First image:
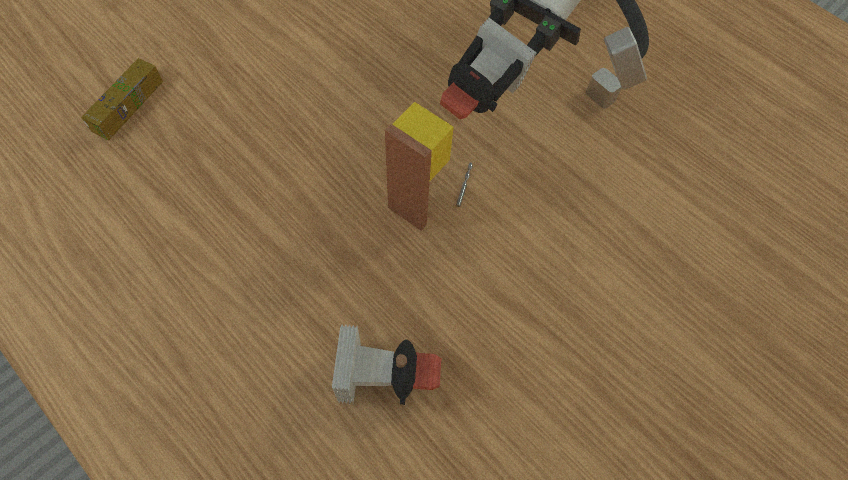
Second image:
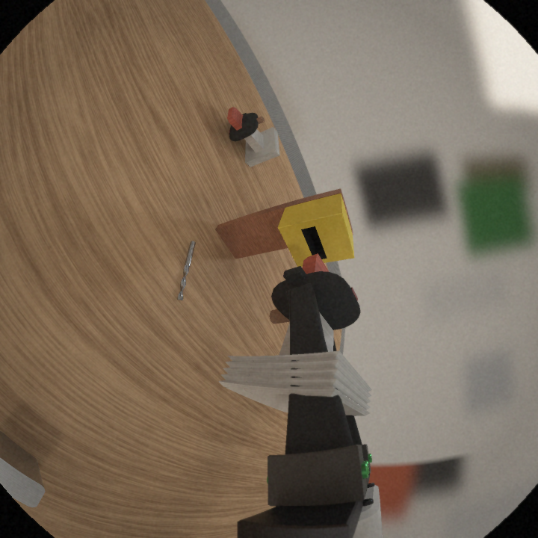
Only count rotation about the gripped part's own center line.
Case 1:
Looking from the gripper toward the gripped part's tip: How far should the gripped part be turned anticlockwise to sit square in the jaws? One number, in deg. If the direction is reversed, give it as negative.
-9
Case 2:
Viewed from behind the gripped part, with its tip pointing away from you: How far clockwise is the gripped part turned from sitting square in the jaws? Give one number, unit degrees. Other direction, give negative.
-9
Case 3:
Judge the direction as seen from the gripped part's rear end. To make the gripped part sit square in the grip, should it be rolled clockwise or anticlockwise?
clockwise
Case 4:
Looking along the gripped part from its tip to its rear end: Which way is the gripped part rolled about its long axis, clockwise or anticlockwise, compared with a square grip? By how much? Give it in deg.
9° clockwise
